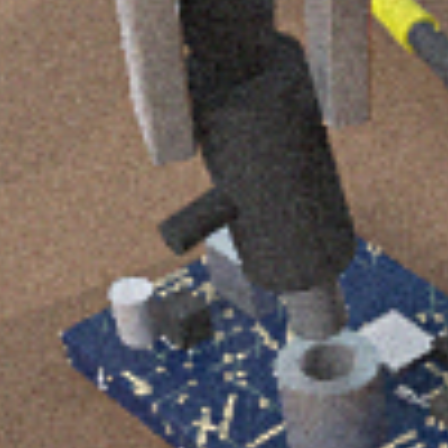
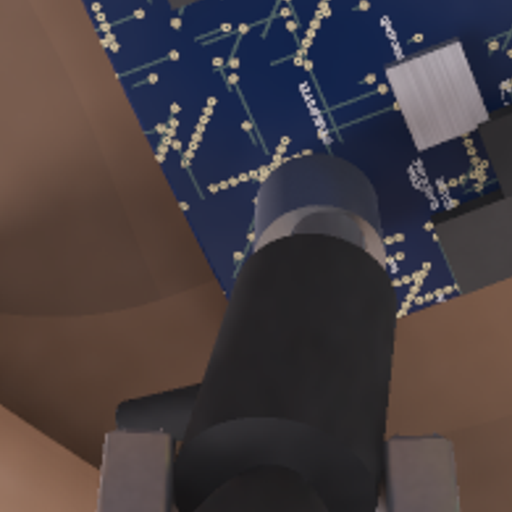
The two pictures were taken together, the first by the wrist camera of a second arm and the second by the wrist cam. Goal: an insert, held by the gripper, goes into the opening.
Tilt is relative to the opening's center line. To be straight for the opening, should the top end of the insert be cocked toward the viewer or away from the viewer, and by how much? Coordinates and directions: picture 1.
Away from the viewer, 3°
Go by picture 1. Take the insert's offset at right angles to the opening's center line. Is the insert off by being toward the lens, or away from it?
Away from the lens, 4 mm.
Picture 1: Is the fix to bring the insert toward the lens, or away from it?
Toward the lens, 4 mm.
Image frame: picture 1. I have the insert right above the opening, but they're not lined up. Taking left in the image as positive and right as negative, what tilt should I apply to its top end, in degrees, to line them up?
-7°
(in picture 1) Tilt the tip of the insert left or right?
Left
